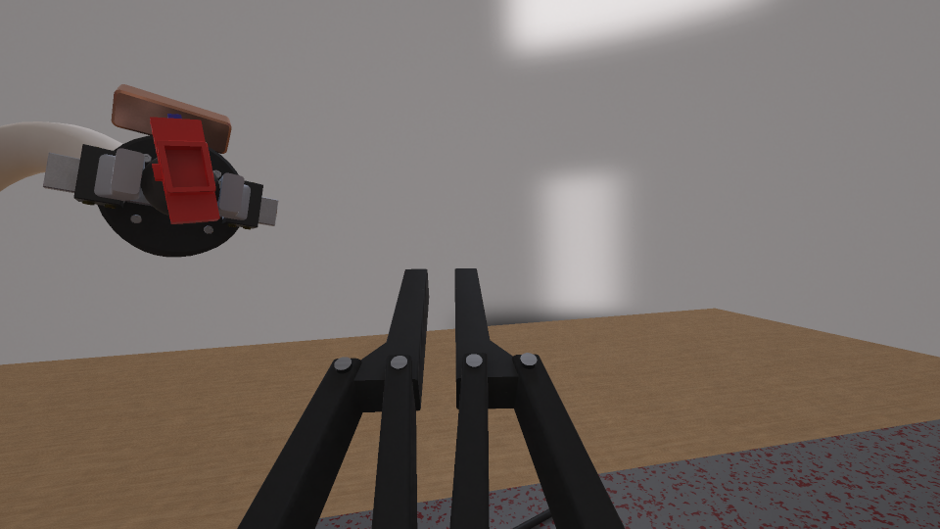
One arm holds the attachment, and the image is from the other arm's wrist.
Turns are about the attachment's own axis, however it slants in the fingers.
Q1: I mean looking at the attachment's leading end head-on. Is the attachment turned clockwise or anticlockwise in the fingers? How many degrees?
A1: 16° anticlockwise
